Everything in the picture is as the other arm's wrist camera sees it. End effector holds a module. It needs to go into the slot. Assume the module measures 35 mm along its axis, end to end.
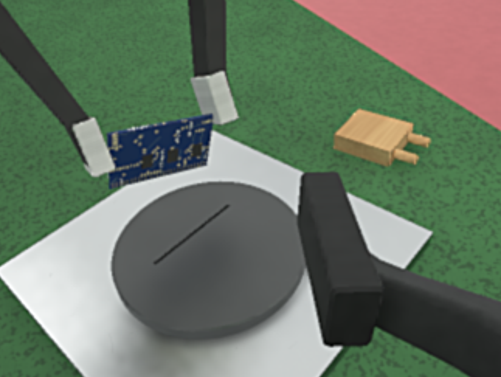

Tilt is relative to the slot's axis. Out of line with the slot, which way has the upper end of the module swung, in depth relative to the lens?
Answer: Toward the lens
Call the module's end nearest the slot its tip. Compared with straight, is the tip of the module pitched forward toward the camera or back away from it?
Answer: The tip is pitched back away from the camera.
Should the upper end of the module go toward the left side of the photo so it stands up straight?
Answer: Yes
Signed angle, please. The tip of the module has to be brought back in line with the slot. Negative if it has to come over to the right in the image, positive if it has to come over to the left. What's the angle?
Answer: -13°
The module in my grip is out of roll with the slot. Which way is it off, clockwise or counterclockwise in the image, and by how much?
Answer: Clockwise, by 17°.
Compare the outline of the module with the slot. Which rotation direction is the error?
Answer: Clockwise
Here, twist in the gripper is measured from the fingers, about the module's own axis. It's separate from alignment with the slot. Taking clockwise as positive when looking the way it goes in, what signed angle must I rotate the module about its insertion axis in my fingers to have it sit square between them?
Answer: -3°
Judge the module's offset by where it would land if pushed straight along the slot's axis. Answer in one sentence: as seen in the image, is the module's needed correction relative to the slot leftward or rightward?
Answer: Its needed correction is rightward.
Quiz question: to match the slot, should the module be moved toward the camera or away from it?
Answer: Toward it
